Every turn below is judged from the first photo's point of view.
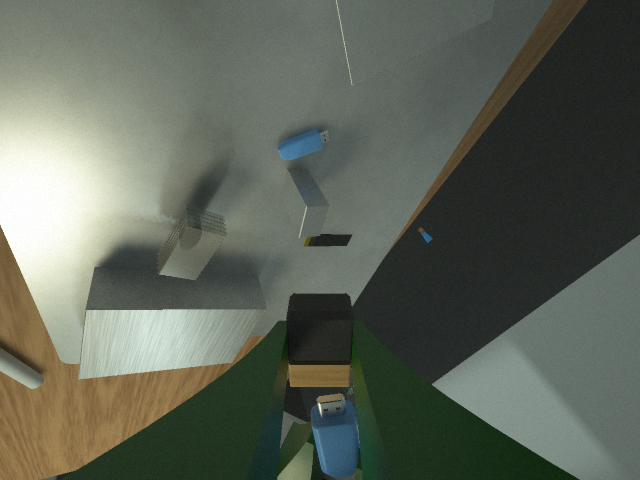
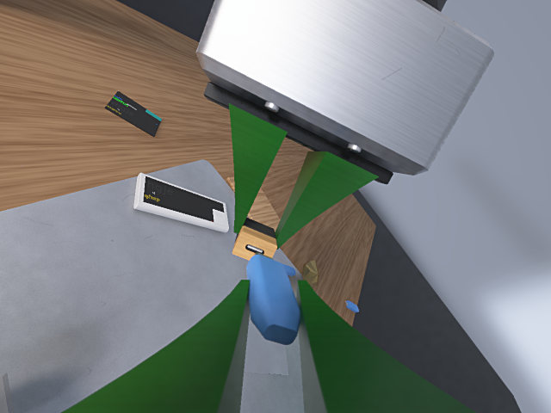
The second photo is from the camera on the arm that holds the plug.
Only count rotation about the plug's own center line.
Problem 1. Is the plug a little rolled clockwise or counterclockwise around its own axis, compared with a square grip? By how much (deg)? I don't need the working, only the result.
Counterclockwise, 27°
